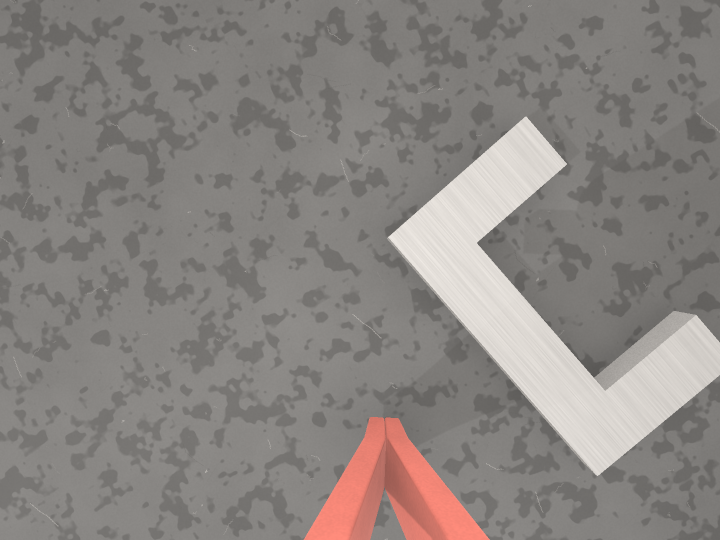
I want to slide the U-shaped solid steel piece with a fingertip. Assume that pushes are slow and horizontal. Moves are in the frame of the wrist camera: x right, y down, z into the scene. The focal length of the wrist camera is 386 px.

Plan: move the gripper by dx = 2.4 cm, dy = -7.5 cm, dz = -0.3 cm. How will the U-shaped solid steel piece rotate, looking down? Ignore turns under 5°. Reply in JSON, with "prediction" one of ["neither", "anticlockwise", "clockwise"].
{"prediction": "clockwise"}

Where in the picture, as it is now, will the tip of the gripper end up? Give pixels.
(445, 252)

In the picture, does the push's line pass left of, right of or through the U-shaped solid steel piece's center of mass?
Left of it
